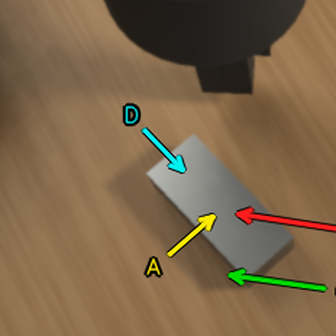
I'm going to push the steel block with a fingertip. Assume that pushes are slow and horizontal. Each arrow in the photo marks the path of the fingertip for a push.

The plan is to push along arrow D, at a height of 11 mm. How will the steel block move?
It slides along with almost no turn.
